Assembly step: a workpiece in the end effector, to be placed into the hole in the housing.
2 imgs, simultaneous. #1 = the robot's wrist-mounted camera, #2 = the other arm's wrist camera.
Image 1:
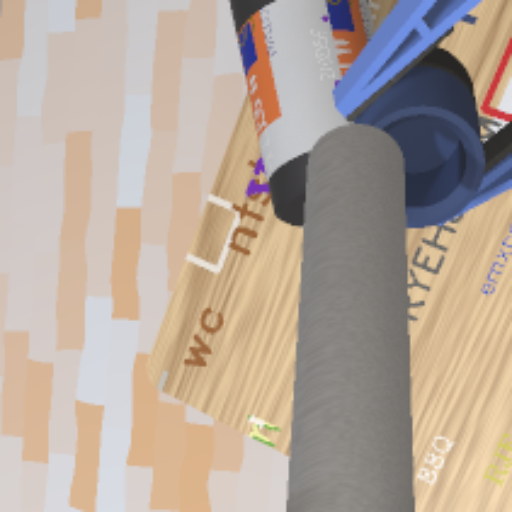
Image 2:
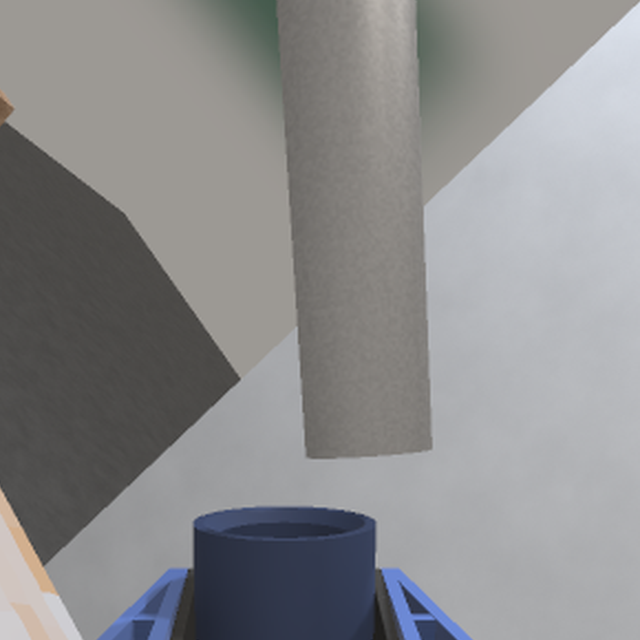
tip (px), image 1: (355, 168)
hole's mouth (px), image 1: (418, 170)
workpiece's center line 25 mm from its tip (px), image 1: (354, 254)
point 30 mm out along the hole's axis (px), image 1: (425, 256)
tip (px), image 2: (368, 453)
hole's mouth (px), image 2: (284, 521)
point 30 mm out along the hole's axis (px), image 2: (284, 299)
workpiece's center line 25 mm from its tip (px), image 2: (359, 273)
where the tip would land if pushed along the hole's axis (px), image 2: (367, 514)
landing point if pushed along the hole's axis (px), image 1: (355, 144)
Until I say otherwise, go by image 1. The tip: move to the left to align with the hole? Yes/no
no
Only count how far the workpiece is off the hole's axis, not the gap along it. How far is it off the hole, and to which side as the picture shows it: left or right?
12.1 mm to the left
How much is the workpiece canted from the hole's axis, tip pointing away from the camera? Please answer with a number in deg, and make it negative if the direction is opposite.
-6
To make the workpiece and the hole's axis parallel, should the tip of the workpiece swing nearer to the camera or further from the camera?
further
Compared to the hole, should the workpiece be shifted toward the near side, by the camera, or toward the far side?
Toward the far side, 6.3 mm.
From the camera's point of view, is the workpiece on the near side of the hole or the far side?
The near side.
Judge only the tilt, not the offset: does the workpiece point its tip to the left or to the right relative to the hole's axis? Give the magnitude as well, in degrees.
1° right
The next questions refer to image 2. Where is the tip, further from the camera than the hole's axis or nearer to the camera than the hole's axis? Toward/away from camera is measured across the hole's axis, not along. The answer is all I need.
further
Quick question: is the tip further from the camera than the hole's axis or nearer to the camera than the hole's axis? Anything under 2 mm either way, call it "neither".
further
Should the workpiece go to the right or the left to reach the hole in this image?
The left
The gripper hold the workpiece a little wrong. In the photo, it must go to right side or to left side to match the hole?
Left side
